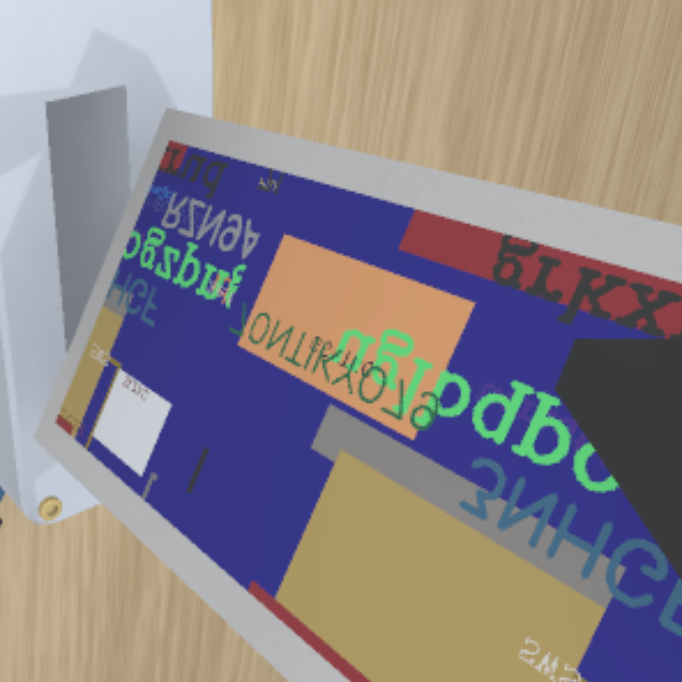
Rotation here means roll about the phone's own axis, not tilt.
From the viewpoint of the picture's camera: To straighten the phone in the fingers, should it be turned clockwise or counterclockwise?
counterclockwise
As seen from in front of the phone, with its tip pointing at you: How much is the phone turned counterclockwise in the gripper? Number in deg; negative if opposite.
32
